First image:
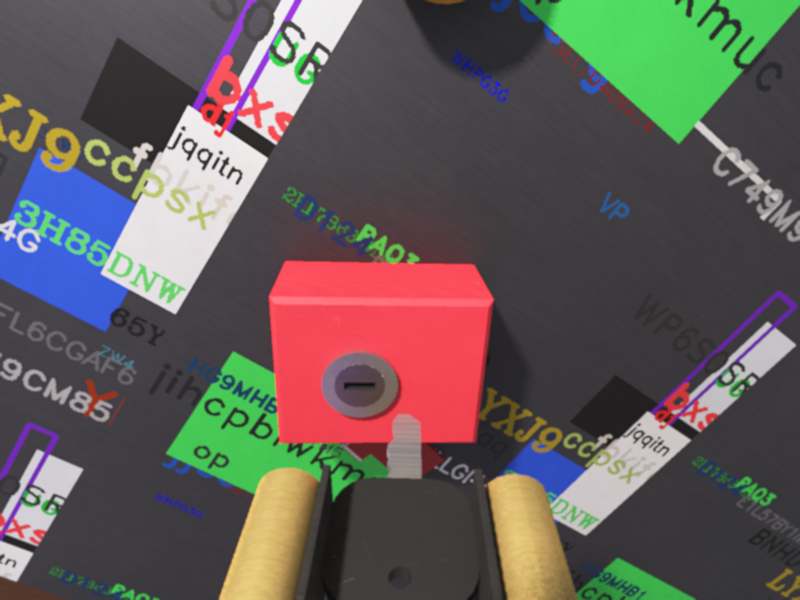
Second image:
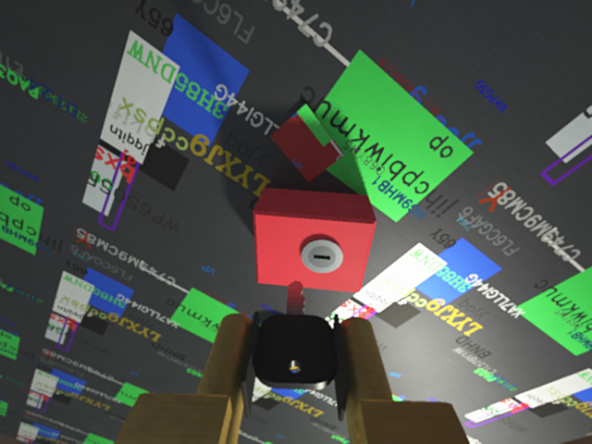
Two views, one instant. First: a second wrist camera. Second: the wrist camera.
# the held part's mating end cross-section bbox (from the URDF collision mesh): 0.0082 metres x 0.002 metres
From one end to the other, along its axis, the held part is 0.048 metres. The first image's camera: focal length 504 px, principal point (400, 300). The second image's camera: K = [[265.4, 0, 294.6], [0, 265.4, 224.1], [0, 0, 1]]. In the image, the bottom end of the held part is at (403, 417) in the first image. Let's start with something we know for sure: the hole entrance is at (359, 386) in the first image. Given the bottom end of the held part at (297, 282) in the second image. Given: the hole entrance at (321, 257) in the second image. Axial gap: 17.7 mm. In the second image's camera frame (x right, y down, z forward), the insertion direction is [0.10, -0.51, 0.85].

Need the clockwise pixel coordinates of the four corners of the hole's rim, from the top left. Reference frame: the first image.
(344, 382), (375, 382), (375, 389), (344, 389)
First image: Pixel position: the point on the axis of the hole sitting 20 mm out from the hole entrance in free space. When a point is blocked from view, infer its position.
(358, 431)
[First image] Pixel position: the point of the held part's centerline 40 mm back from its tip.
(400, 567)
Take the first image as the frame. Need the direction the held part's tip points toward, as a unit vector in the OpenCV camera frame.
[0.02, -0.46, 0.89]
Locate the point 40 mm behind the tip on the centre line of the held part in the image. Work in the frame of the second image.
(295, 361)
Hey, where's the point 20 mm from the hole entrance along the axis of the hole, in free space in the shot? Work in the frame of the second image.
(321, 284)
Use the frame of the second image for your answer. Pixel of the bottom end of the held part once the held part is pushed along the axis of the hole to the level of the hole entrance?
(300, 259)
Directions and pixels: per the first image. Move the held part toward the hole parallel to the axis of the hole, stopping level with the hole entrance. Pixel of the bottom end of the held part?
(399, 378)
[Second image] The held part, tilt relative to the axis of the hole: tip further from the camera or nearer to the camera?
further
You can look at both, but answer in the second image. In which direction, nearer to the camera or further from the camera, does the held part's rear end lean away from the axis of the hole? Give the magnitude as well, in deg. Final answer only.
nearer, 3.9 deg
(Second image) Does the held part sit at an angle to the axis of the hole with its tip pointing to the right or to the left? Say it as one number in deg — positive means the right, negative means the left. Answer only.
-4.4
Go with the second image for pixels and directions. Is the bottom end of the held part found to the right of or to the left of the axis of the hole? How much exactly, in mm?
left, 11.1 mm
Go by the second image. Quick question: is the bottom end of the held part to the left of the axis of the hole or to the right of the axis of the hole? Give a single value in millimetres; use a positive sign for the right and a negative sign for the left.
-11.1
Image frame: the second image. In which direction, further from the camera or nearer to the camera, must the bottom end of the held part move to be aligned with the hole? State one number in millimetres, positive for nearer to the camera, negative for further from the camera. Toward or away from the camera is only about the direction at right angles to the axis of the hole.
2.5
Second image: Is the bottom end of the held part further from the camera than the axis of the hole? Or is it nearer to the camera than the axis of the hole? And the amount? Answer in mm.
further, 2.5 mm
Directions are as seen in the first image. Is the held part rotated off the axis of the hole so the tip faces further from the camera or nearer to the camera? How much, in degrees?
nearer, 3.7 deg
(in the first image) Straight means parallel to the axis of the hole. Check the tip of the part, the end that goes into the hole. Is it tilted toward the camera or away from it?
Toward the camera
